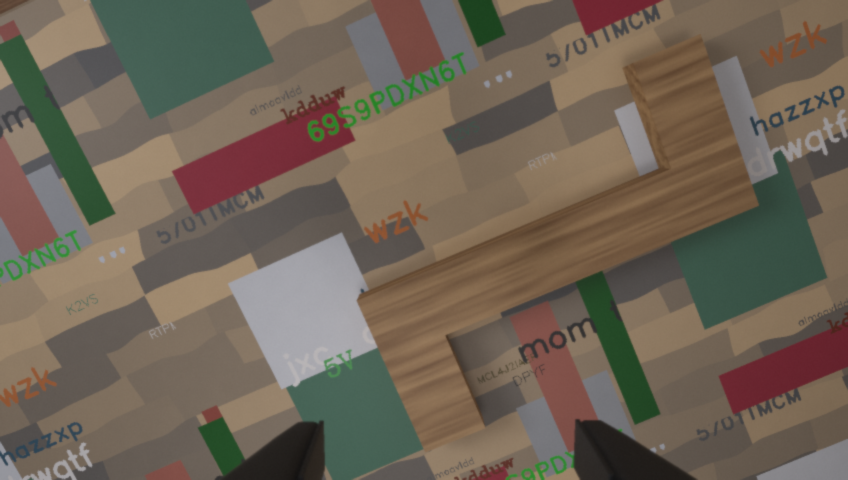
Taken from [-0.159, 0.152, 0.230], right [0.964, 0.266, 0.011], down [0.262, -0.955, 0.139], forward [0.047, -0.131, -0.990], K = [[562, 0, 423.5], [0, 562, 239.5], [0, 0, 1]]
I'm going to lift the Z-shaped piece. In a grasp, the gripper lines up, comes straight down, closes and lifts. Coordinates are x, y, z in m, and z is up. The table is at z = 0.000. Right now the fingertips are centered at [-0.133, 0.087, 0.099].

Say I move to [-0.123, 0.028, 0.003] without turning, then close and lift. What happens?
The fingers miss it, and close on air.

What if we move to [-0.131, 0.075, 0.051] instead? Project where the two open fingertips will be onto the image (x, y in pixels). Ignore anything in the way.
[347, 405] and [531, 404]

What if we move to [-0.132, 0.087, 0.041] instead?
[356, 363] and [533, 362]
